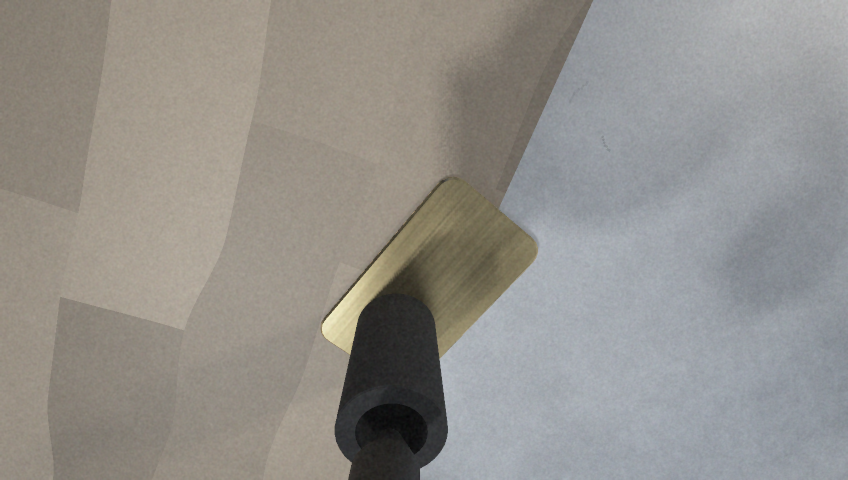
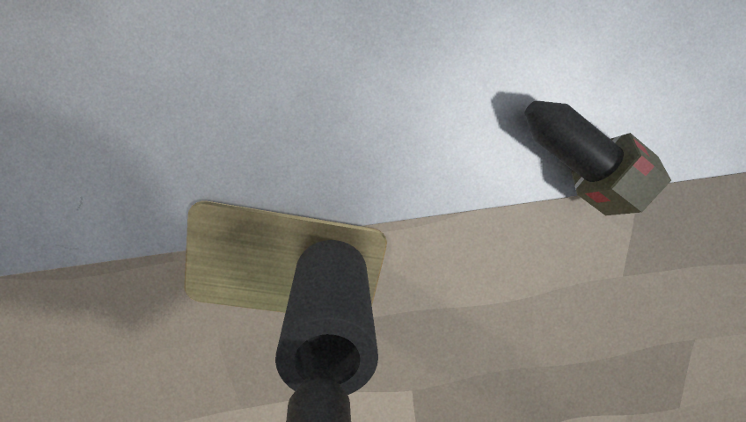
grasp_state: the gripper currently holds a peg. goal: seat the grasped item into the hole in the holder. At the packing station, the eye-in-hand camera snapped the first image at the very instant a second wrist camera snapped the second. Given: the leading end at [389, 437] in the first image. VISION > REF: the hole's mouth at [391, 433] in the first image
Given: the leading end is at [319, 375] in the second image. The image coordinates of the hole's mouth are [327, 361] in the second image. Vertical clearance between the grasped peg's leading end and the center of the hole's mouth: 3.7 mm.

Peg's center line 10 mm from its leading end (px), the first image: [385, 474]
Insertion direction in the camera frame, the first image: [-0.04, -0.33, 0.94]
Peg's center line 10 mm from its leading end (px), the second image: [319, 409]
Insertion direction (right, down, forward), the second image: [-0.08, -0.34, 0.94]
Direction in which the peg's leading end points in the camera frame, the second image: [-0.12, -0.39, 0.91]
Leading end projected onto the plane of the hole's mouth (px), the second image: [320, 365]
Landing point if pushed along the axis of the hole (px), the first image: [390, 425]
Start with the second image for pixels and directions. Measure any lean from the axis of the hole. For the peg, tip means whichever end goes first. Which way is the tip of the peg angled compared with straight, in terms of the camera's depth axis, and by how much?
Toward the camera, 2.9°
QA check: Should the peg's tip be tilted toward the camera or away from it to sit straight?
The tip should be tilted 2.9° away from the camera.
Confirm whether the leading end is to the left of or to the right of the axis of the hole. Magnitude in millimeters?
Left, 1.8 mm
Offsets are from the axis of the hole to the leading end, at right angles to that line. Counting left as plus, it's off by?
1.8 mm
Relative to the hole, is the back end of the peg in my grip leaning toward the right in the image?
Yes
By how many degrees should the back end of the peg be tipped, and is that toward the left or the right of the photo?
2.3°, toward the left.
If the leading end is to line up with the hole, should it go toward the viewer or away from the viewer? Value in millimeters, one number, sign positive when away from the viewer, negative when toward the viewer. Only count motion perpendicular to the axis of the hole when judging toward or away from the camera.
-1.4
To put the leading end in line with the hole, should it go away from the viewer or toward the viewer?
Toward
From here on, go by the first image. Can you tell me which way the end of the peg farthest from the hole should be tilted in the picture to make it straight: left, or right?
Right
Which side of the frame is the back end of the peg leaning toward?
Left
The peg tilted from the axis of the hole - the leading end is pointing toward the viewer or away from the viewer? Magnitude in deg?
Toward, 0.6 deg
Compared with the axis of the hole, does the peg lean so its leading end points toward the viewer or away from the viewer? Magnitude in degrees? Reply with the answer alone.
Toward, 0.6 deg
